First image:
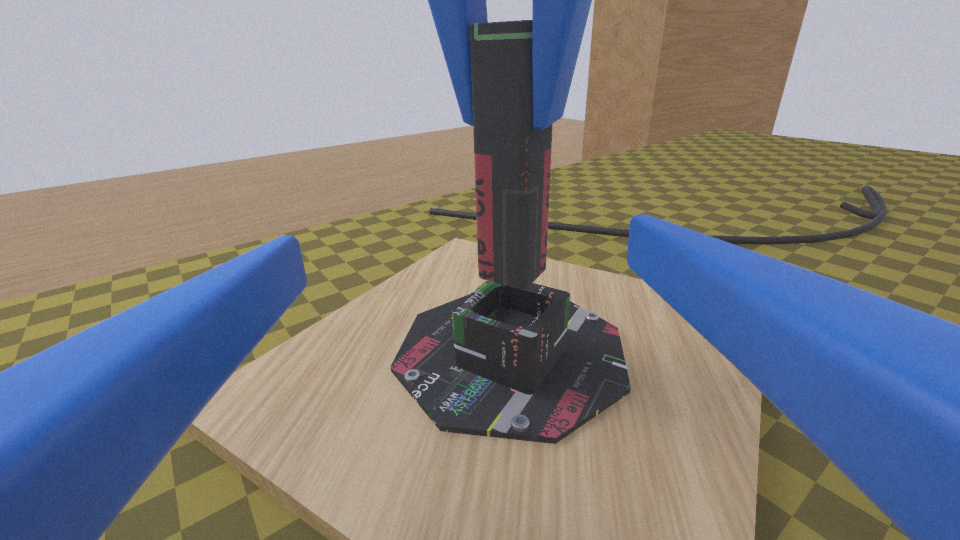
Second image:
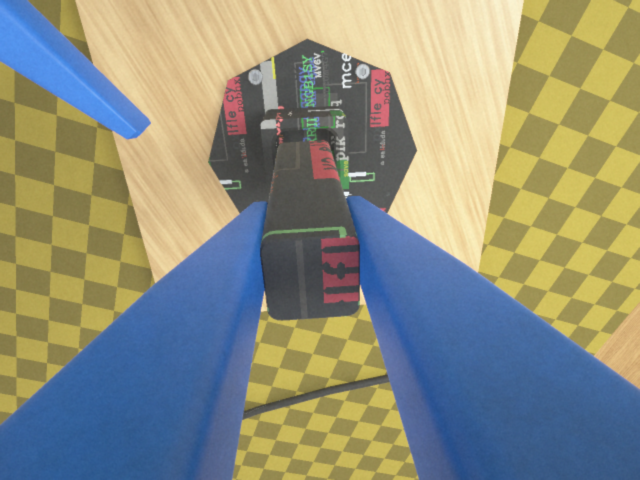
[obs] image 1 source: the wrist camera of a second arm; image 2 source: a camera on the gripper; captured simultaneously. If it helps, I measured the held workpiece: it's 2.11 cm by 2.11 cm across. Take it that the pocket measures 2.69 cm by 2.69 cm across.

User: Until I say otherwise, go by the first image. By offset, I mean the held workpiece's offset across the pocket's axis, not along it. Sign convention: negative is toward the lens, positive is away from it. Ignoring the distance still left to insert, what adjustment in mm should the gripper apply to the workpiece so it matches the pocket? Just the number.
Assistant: 2.1
